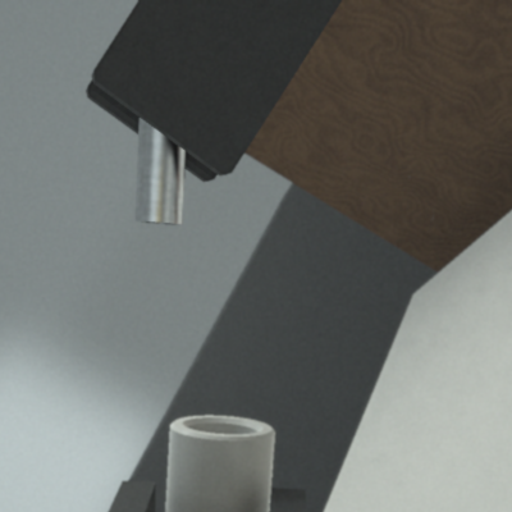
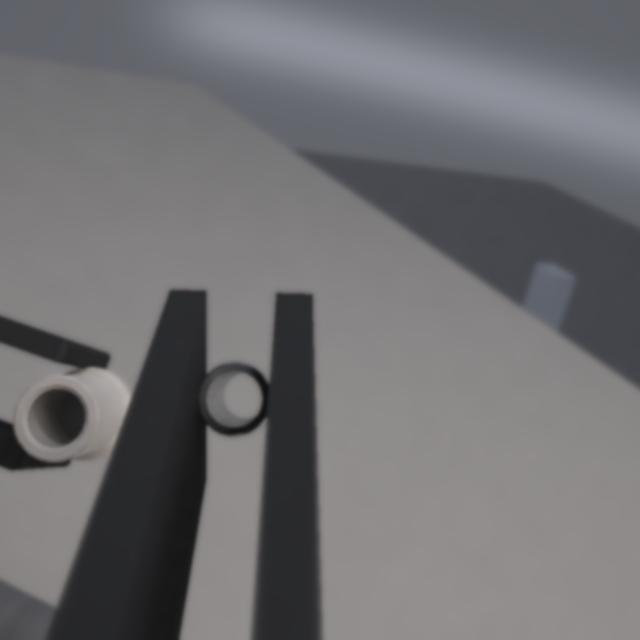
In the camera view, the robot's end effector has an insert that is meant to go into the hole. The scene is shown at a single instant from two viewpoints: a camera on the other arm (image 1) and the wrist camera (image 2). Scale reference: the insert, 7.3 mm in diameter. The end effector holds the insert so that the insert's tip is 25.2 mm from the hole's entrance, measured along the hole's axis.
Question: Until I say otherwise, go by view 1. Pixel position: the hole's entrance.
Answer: (222, 425)

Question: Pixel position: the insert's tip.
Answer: (158, 223)

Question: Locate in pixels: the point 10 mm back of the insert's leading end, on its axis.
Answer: (161, 155)

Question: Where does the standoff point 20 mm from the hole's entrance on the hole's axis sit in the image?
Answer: (233, 262)

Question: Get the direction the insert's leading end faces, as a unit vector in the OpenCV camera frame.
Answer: [-0.07, 0.99, 0.15]

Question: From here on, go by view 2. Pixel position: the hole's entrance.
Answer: (55, 418)

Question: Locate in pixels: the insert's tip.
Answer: (245, 395)

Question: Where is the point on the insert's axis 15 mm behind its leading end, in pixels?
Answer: (239, 397)

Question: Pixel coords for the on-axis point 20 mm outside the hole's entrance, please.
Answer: (15, 424)

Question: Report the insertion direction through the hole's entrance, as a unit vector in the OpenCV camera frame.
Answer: [-0.02, 0.19, 0.98]

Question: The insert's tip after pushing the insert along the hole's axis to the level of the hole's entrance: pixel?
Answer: (253, 393)

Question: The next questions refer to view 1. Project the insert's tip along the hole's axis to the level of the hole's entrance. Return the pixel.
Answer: (150, 385)

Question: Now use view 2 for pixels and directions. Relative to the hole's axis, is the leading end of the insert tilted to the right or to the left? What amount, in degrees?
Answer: 0 degrees

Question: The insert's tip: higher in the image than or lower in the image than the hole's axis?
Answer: higher

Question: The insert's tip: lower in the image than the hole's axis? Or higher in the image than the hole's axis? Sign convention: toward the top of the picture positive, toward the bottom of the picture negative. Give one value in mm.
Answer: 3.7
